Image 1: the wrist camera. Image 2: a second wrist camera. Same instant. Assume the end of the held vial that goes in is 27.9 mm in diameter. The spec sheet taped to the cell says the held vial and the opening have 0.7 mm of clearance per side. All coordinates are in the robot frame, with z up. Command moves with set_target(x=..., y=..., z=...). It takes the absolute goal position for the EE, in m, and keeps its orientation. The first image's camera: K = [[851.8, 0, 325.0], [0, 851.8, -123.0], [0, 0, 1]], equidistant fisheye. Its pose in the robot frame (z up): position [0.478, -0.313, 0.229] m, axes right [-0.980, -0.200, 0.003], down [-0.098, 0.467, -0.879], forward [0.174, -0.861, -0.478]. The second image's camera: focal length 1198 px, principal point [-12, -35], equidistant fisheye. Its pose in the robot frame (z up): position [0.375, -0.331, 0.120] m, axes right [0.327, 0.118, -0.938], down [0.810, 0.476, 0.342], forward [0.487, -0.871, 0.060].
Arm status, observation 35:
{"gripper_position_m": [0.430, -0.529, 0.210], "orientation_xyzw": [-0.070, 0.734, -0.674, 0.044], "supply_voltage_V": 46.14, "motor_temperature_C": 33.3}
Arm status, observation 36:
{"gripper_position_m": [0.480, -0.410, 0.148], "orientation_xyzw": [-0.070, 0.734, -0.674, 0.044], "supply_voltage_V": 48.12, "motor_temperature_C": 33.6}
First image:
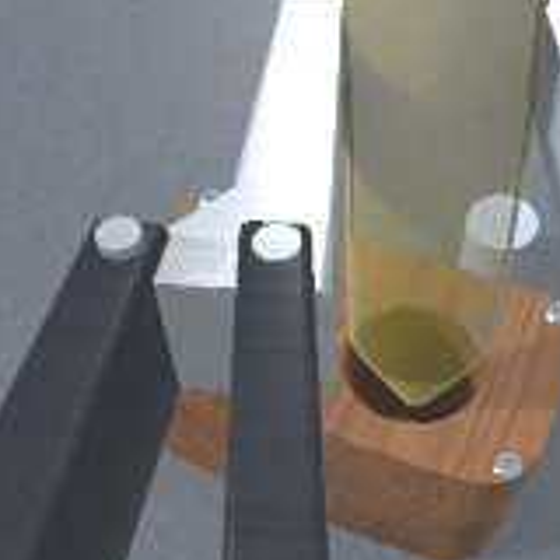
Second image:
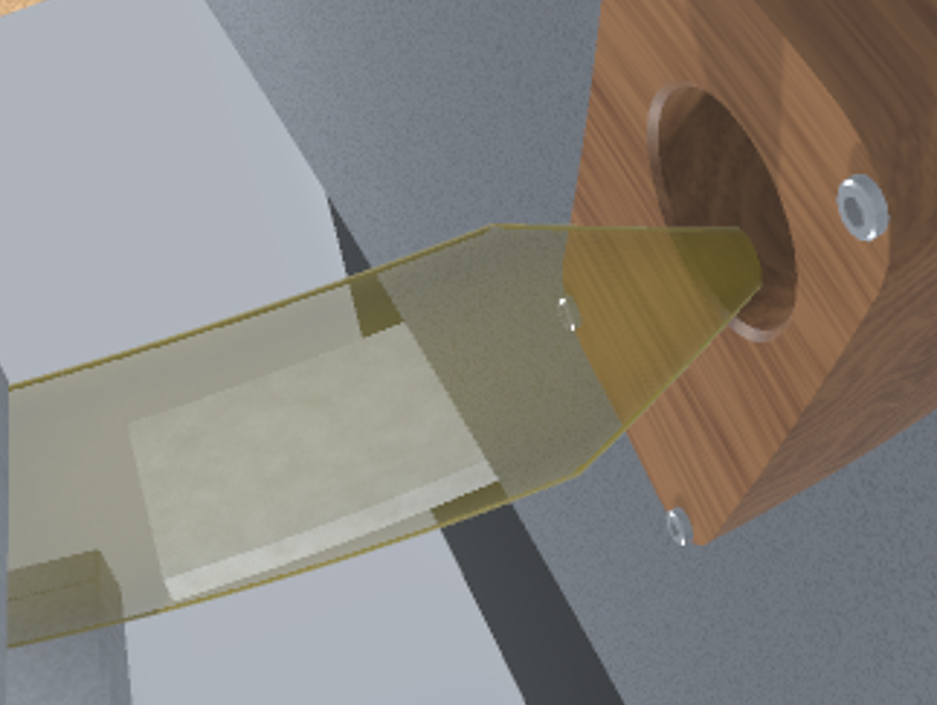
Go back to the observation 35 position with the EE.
set_target(x=0.430, y=-0.529, z=0.210)
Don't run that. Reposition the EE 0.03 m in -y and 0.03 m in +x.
set_target(x=0.510, y=-0.440, z=0.148)
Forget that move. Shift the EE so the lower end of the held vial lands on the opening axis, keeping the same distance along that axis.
set_target(x=0.481, y=-0.418, z=0.148)
